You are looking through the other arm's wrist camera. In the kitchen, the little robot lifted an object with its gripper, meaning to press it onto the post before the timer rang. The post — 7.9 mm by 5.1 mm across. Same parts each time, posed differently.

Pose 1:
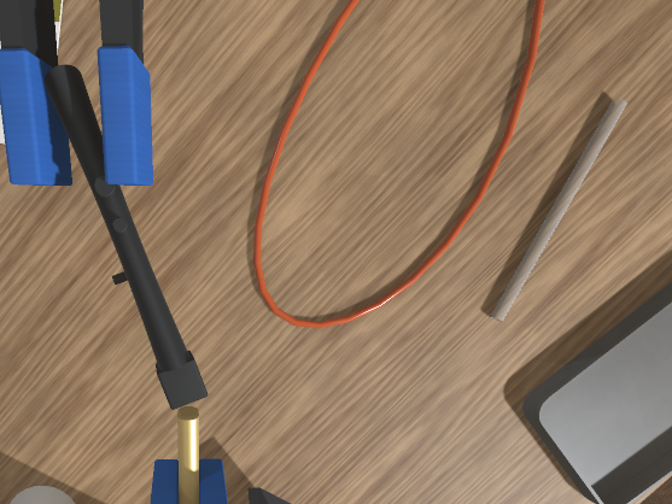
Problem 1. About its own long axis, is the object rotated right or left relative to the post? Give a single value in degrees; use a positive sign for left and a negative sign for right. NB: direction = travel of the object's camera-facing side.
-6
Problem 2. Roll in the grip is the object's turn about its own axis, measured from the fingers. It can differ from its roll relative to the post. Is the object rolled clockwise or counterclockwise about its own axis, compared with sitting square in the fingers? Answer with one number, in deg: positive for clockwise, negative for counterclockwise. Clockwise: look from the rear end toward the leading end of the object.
-11
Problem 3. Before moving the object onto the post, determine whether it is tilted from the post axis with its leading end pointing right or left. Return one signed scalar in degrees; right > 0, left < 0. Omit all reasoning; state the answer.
20
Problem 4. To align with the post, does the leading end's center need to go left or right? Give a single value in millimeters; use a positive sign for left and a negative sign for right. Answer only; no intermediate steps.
0

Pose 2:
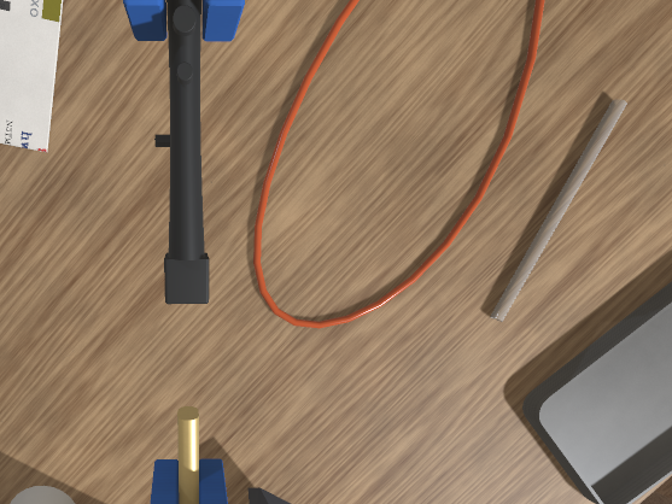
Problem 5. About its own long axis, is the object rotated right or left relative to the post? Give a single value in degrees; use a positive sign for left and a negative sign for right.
0
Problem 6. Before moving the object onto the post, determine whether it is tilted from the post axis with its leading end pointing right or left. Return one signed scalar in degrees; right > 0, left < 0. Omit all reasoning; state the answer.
0
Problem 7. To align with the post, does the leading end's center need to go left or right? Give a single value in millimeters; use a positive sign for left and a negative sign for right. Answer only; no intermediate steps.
0

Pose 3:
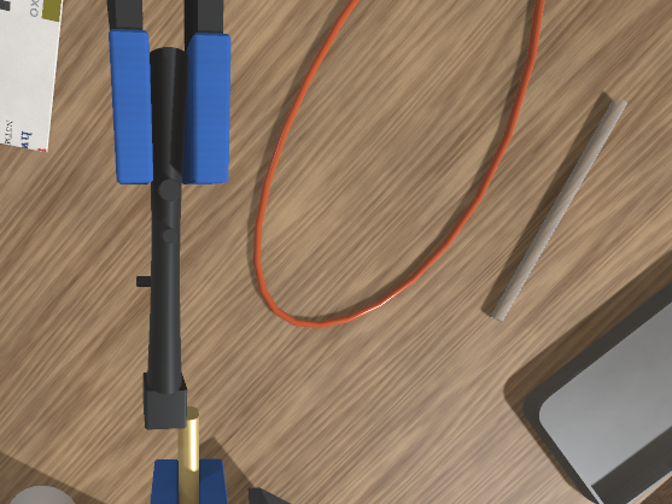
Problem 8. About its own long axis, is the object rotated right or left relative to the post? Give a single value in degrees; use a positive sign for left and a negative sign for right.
-7
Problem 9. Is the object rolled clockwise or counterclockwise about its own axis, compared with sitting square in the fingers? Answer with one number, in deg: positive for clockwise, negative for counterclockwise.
0
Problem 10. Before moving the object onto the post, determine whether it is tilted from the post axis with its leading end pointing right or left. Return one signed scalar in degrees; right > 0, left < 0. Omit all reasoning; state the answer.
-2
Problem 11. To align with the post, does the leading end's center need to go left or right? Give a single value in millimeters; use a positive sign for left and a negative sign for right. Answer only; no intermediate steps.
-6

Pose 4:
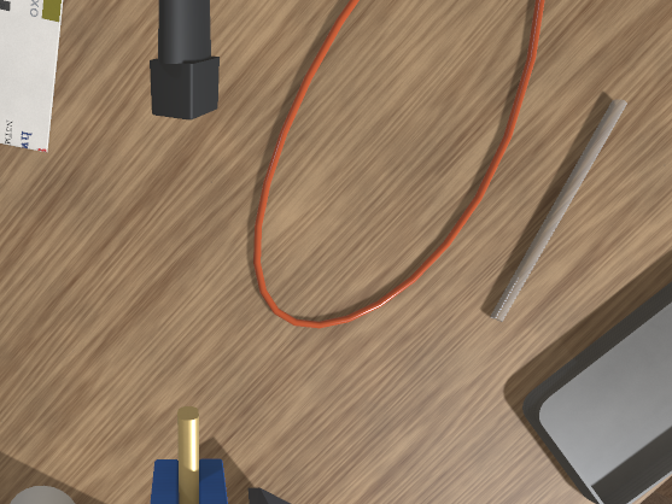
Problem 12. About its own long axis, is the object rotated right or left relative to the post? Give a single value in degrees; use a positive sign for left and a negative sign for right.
29
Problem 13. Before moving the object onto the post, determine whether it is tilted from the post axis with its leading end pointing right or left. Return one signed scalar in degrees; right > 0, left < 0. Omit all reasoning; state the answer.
0
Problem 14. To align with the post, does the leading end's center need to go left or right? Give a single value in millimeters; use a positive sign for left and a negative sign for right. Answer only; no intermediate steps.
0

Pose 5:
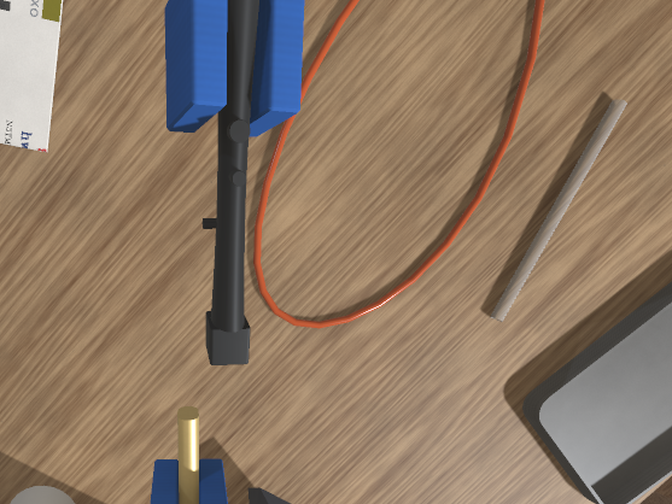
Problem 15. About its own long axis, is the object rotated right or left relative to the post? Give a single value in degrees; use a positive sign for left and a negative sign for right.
-3
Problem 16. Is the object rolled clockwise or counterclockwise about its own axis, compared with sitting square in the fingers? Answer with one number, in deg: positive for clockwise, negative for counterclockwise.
11
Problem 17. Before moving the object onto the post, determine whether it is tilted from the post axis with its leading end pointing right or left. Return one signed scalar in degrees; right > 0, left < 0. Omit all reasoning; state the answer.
0
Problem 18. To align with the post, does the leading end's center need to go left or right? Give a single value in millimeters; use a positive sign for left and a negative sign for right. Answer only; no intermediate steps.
9
